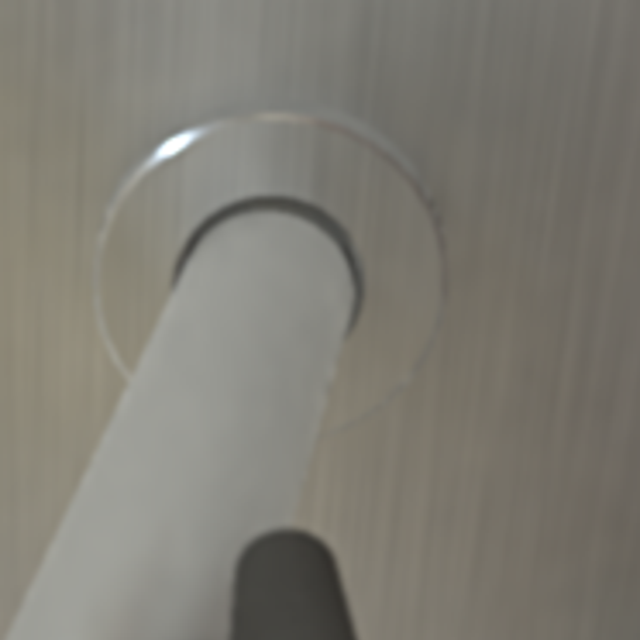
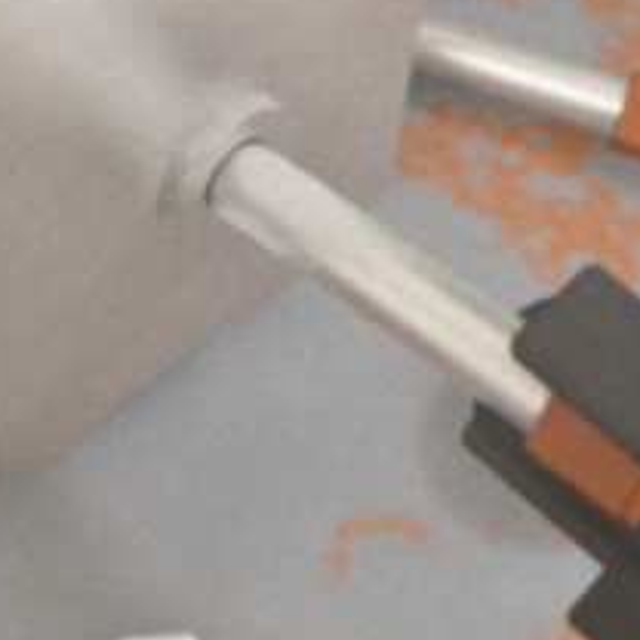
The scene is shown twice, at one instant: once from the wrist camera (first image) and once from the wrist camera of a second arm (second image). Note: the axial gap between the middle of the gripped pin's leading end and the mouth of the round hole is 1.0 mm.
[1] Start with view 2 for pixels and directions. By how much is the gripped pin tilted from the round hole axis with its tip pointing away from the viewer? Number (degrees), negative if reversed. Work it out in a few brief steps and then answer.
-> If it were straight, the gripped pin would be seen about 63° from end-on
It's seen about 56° from end-on
Its tail end leans 63 - 56 = 7° toward the viewer, so its tip points away from the viewer
Answer: +7
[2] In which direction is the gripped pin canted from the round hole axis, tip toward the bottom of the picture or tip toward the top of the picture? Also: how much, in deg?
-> 3 degrees down
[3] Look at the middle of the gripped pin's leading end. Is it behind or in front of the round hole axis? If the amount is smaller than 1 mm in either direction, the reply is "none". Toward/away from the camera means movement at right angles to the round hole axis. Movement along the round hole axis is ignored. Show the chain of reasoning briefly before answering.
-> View 2: tip at (240, 179), round hole at (236, 176)
View 1: tip at (267, 292), round hole at (268, 287)
Let g be the gap along the axis, d the offset away from view 2's camera, and s the offset downward in view 2
s ≈ 0.0 mm
In view 2 it looks 0.9 mm out along the axis: 0.89 g + 0.45 d = 0.9
In view 1 it looks 0.0 mm across the axis (right is positive): 0.84 d + 0.54 s = 0.0
Solving: g = 1.0 mm, d = 0.0 mm
Answer: none
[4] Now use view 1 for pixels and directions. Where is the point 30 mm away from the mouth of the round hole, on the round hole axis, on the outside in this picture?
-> (263, 456)
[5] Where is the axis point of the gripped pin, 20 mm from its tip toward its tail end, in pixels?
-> (225, 404)
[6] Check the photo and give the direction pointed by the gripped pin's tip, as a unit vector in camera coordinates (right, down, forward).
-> [0.26, -0.48, 0.84]
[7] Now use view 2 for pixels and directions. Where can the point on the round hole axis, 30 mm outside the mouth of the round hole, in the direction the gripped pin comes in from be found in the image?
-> (374, 284)
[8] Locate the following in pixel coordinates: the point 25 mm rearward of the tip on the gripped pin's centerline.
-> (353, 257)
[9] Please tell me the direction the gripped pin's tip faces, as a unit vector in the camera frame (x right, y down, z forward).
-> [-0.69, -0.52, 0.50]
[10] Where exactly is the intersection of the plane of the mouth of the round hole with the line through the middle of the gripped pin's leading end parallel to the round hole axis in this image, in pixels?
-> (236, 176)
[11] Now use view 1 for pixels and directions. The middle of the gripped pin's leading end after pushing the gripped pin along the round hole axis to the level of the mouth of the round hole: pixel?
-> (267, 287)
